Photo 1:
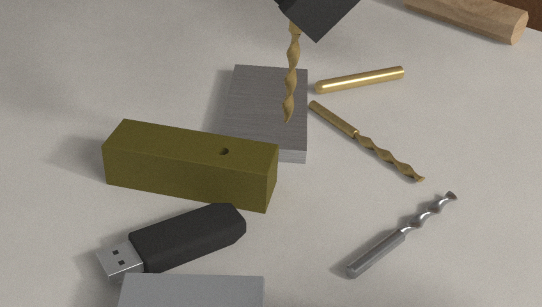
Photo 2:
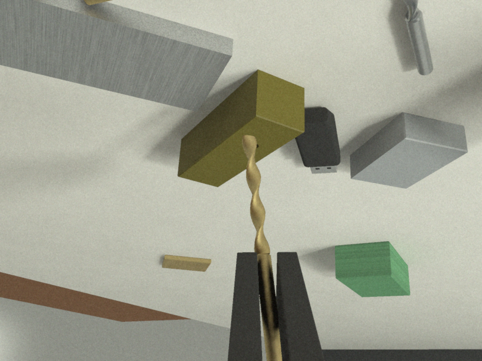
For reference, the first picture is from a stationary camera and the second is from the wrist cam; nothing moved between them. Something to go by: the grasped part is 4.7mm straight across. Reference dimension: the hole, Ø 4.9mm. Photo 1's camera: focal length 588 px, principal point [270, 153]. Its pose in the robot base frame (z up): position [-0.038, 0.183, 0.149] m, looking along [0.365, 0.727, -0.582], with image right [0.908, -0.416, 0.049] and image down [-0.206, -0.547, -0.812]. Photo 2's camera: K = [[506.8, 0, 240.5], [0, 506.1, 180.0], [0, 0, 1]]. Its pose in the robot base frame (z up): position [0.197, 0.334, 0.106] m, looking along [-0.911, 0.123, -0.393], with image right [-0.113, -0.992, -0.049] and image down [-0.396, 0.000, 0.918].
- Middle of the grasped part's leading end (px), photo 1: [286, 118]
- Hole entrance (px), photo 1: [222, 151]
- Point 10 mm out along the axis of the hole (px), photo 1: [222, 129]
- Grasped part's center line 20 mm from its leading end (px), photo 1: [290, 76]
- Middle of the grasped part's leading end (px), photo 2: [248, 136]
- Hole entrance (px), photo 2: [252, 145]
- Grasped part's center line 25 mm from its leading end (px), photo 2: [257, 210]
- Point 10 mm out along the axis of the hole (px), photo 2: [251, 169]
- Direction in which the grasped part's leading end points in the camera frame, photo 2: [-0.10, -0.93, 0.36]
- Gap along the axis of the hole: 10 mm
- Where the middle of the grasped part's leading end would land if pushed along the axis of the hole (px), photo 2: [250, 110]
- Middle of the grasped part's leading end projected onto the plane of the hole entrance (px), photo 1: [284, 140]

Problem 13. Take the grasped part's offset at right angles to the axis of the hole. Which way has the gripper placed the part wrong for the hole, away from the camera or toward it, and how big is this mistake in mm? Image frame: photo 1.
Away from the camera, 9 mm.

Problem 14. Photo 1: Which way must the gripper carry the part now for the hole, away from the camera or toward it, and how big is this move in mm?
Toward the camera, 9 mm.

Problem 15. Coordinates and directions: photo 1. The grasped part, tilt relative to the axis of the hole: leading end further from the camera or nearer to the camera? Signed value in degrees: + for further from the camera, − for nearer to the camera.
9

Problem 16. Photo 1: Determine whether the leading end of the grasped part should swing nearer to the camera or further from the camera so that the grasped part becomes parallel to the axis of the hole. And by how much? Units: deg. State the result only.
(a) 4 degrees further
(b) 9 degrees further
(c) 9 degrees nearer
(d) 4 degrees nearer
c

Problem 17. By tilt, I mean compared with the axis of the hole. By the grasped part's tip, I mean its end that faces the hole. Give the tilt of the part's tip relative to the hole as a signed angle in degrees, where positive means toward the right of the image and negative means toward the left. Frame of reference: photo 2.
-9°

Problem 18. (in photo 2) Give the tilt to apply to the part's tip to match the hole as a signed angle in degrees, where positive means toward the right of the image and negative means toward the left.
+9°
